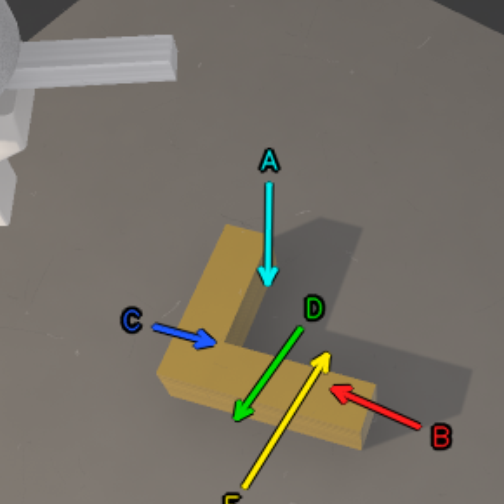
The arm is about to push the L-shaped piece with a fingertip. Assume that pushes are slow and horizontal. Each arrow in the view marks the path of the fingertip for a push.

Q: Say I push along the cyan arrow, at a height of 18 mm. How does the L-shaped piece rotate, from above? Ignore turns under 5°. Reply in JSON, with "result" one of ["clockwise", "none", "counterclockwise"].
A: {"result": "none"}
